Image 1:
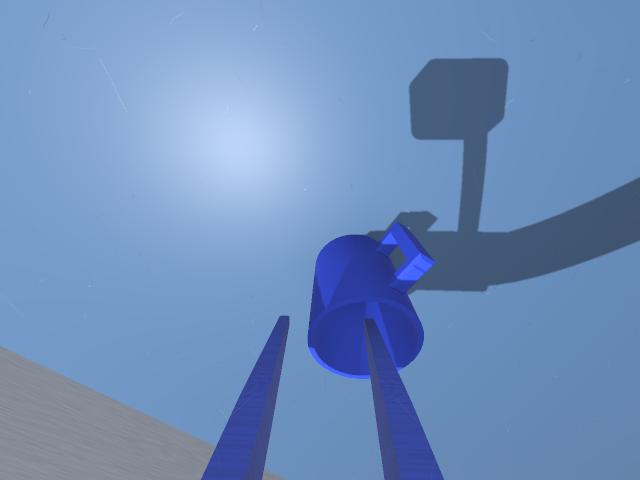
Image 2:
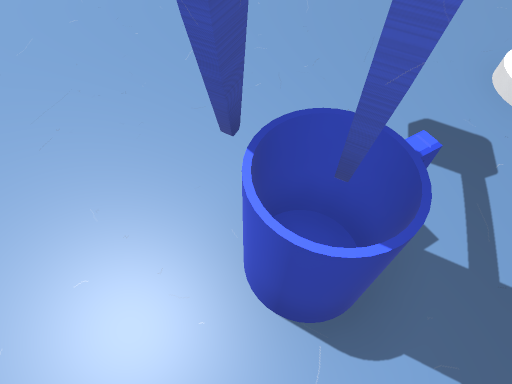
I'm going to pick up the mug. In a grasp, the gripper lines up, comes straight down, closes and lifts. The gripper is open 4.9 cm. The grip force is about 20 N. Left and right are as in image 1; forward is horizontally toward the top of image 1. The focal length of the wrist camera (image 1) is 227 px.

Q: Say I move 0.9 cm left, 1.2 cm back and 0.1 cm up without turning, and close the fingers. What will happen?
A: It's held firmly, and lifts cleanly.

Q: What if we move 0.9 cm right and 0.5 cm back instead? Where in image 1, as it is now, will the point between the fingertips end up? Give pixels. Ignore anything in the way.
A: (339, 325)

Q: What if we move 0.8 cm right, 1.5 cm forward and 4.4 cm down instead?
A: (336, 265)
